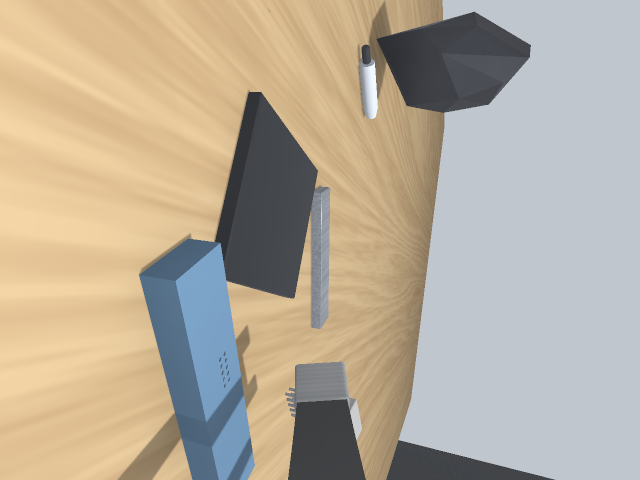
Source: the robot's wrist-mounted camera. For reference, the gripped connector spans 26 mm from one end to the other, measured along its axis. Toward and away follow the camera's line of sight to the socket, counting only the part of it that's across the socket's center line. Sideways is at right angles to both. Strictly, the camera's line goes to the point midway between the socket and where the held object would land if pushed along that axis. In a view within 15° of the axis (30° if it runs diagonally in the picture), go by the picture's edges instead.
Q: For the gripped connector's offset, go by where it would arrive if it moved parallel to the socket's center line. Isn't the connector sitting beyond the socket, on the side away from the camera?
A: Yes
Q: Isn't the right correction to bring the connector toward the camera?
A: Yes
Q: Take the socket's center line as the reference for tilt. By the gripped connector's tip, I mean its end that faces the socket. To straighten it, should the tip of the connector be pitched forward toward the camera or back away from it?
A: The tip should be pitched forward toward the camera.
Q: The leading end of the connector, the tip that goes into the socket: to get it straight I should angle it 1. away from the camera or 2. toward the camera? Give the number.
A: 2
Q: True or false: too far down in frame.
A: True
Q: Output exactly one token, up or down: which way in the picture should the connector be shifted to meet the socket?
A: up
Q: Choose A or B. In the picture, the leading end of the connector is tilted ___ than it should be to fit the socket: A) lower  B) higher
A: B
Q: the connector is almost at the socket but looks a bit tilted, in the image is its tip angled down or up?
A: its tip is angled up.
